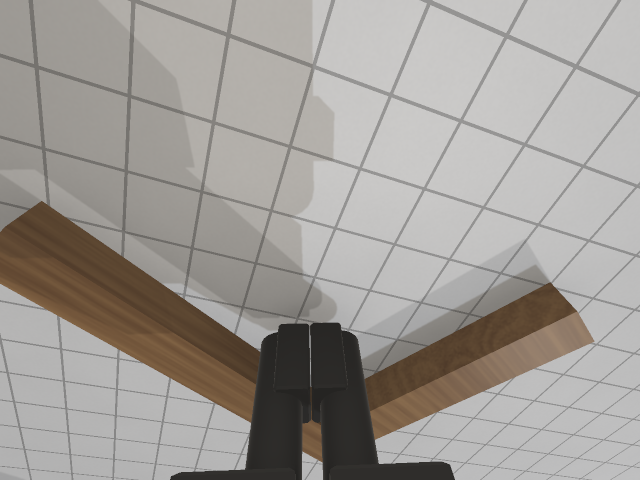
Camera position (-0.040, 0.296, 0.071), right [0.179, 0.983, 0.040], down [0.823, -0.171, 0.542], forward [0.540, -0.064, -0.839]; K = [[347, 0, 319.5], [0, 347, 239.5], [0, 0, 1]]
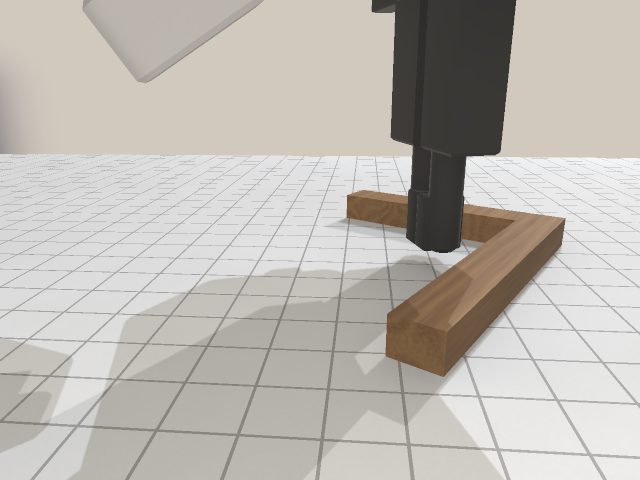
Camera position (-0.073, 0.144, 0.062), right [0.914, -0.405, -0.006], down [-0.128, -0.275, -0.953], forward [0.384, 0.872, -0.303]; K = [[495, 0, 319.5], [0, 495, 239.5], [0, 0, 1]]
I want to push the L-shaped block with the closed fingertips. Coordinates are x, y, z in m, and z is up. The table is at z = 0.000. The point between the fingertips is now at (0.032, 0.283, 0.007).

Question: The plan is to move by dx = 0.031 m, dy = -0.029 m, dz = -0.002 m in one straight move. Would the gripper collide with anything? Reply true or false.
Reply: true

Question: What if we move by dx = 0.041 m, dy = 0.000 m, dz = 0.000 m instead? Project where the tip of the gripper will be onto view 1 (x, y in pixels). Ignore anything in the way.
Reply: (333, 422)

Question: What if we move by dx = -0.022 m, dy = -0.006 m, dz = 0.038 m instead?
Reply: (243, 455)

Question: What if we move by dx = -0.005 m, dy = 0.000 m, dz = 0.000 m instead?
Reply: (306, 329)
